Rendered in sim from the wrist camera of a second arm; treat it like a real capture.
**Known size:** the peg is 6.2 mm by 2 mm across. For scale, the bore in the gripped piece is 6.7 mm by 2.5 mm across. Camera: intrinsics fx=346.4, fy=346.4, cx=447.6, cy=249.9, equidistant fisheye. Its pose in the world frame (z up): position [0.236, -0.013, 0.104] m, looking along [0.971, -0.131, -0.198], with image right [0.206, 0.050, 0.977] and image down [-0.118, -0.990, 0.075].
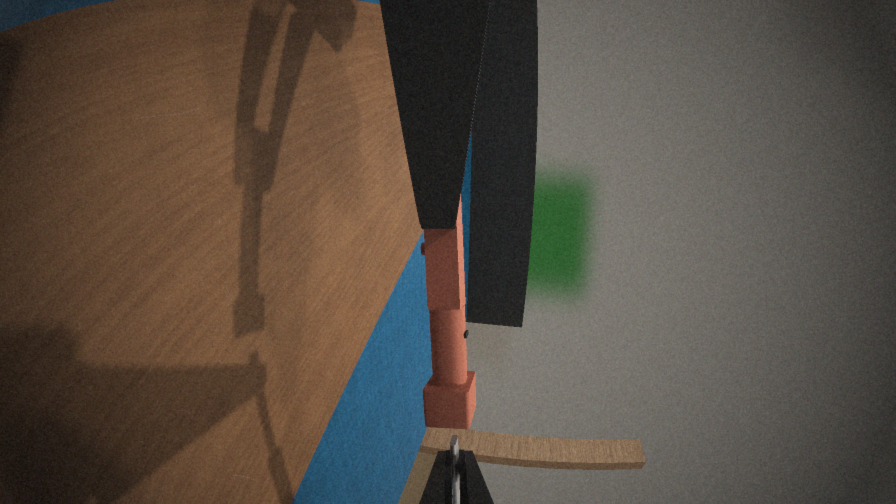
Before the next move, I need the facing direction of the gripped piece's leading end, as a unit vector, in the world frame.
[-0.11, -0.99, 0.12]
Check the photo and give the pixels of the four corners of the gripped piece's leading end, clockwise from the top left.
[437, 403], [476, 404], [469, 429], [424, 427]
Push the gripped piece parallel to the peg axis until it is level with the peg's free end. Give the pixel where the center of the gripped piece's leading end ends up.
[453, 440]
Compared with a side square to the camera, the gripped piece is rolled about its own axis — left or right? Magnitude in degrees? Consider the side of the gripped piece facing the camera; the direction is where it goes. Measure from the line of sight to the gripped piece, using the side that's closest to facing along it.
left, 11°
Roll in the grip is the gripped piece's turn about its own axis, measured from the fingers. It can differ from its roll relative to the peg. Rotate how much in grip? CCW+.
+10°
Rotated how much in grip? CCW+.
-10°
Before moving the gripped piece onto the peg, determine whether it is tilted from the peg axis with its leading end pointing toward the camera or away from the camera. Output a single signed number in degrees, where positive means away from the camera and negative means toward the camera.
-6
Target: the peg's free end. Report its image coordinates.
[453, 440]
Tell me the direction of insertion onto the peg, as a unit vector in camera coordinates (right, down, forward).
[0.04, 0.99, 0.11]
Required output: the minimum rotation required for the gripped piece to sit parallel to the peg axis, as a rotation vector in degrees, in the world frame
[1, 1, 6]
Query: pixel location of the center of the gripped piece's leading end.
[452, 415]
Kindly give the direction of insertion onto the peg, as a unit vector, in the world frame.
[0.00, -1.00, 0.09]
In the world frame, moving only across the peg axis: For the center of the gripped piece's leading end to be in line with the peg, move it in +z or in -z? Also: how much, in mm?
+z, 0.2 mm
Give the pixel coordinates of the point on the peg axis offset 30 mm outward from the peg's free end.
[450, 360]
